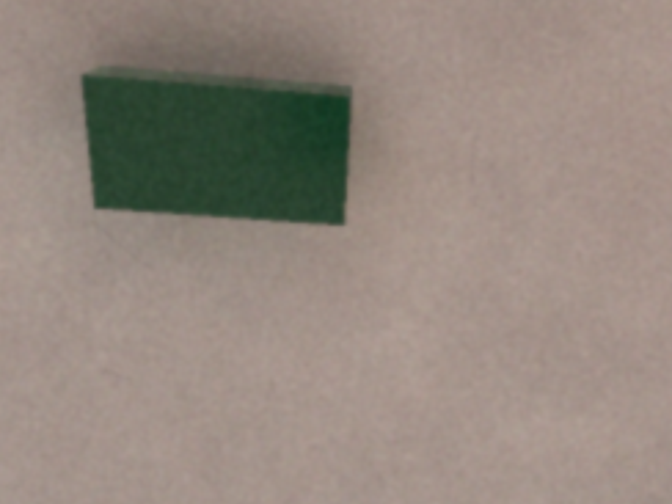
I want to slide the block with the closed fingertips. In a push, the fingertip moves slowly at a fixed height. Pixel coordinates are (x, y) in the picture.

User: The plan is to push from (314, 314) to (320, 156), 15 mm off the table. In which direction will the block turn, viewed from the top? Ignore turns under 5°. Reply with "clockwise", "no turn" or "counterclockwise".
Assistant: counterclockwise
